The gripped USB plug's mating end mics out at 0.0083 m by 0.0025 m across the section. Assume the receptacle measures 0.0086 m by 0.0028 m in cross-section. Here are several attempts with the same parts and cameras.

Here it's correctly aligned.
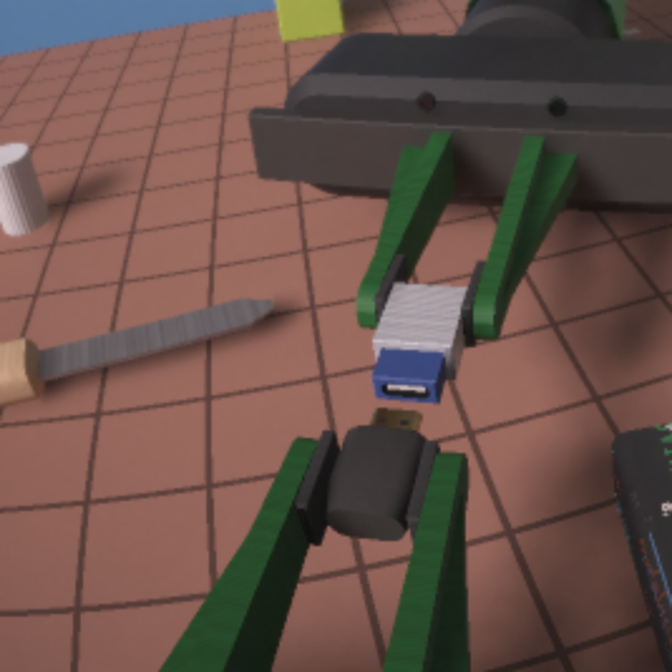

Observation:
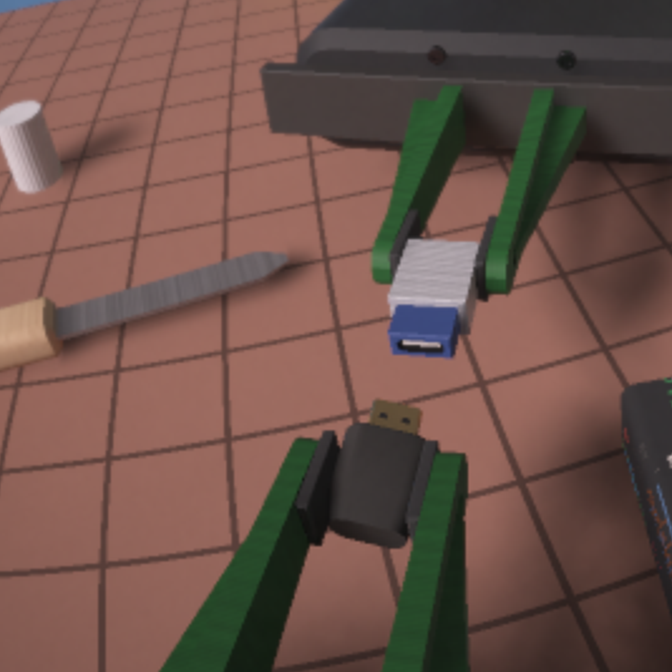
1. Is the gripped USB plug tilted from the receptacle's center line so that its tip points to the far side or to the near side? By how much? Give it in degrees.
near side, 5°
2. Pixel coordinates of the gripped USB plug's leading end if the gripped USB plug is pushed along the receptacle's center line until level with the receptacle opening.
(414, 350)
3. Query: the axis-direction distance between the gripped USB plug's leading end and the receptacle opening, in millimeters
14 mm

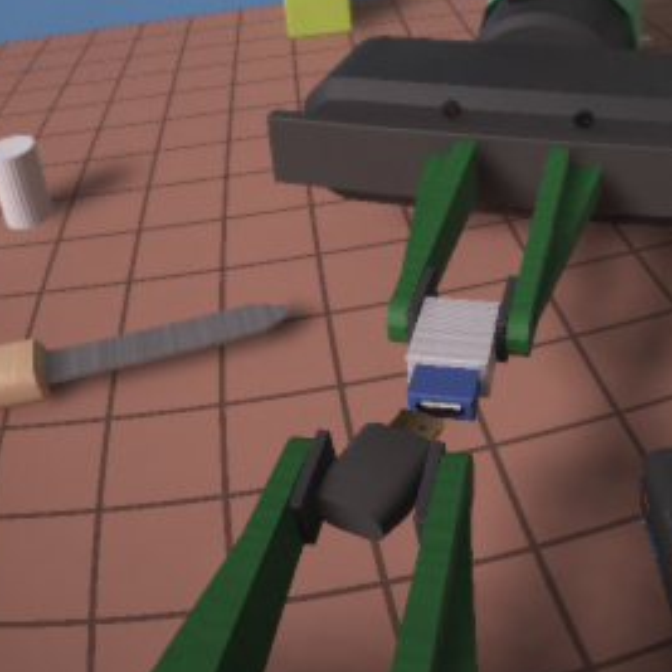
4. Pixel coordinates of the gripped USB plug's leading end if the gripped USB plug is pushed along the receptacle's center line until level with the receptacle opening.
(426, 401)
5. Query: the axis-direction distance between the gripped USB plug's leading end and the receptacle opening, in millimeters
4 mm

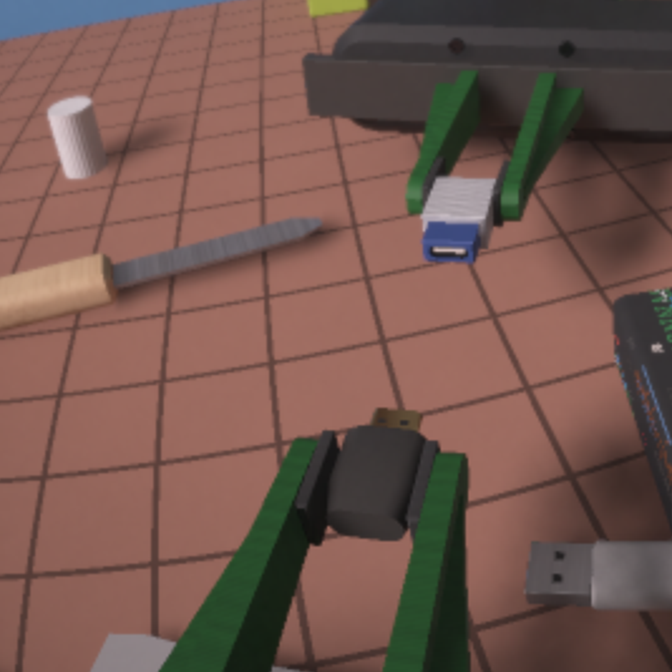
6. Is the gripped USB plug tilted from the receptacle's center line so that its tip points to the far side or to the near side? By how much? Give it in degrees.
0°
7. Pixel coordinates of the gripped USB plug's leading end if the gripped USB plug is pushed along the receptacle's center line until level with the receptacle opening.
(448, 252)
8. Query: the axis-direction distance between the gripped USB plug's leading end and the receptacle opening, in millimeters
50 mm
